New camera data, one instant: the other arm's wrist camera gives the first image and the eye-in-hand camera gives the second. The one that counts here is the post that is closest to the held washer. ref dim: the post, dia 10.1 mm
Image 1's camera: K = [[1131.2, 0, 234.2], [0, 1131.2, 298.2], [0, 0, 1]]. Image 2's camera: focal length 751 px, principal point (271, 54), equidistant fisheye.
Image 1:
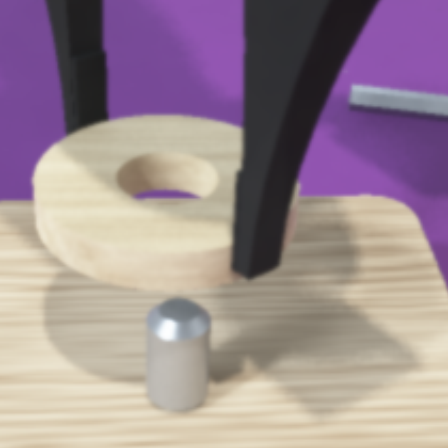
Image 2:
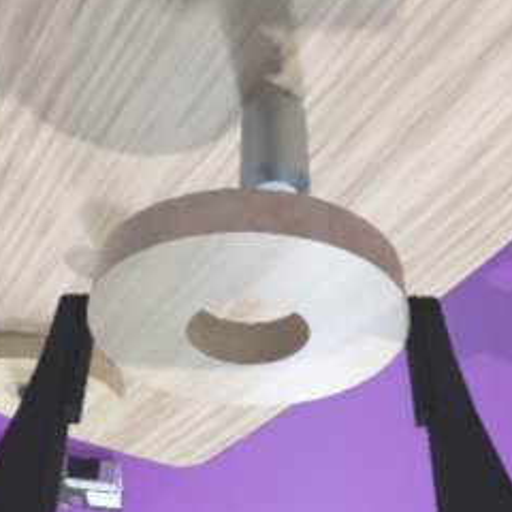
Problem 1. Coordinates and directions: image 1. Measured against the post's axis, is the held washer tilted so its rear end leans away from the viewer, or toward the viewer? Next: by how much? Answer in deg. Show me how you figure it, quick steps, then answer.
If it were straight, the held washer would be seen about 57° from end-on
It's seen about 57° from end-on
Its rear end leans 57 - 57 = 0°
Answer: 0°
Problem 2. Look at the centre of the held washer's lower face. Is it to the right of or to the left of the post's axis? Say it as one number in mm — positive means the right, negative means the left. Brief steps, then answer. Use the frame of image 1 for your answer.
Leading end at (166, 215), post at (179, 310)
Gap along the axis ≈ 15.7 mm
Pushed straight on, it lands at (165, 300)
Its miss has a component of 13.2 px to the left
Scale that way ≈ 6.45 px/mm
Offset = 13.2 / 6.45 = 2.0 mm
Answer: -2.0
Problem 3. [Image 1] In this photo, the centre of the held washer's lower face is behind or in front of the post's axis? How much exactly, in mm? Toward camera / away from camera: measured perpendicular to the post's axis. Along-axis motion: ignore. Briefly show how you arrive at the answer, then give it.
Image 1: leading end at (166, 215), post at (179, 310)
Image 2: leading end at (249, 290), post at (274, 197)
Let g be the gap along the axis, d the offset away from image 1's camera, and s the offset to the right in image 1
s ≈ -2.1 mm
In image 1 it looks 13.9 mm out along the axis: 0.79 g + 0.61 d = 13.9
In image 2 it looks 11.7 mm out along the axis: 0.74 g - 0.4 d - 0.55 s = 11.7
Solving: g = 15.6 mm, d = 2.5 mm
Answer: behind, 2.5 mm
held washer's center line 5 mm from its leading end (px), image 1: (167, 186)
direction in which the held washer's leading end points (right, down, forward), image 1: [-0.05, 0.80, 0.60]
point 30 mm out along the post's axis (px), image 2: (275, 390)
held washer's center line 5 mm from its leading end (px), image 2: (248, 324)
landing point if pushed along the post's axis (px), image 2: (251, 198)
